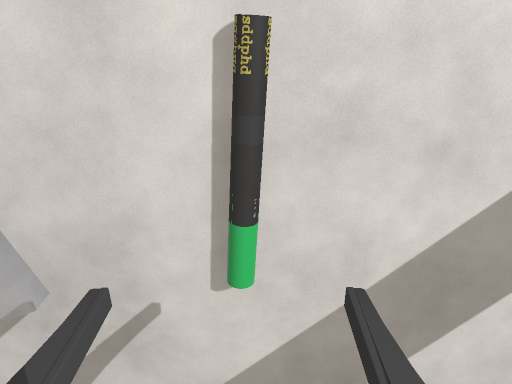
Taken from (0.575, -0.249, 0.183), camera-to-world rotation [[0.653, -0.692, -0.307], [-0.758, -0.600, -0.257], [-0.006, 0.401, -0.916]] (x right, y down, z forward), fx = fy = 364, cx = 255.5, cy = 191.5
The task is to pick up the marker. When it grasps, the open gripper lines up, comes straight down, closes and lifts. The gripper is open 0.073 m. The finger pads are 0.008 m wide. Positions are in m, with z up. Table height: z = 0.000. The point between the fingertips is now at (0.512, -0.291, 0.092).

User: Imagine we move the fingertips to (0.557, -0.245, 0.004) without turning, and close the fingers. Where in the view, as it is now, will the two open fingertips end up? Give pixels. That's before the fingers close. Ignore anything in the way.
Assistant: (147, 60) and (305, 59)

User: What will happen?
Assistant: It's held firmly, and lifts cleanly.
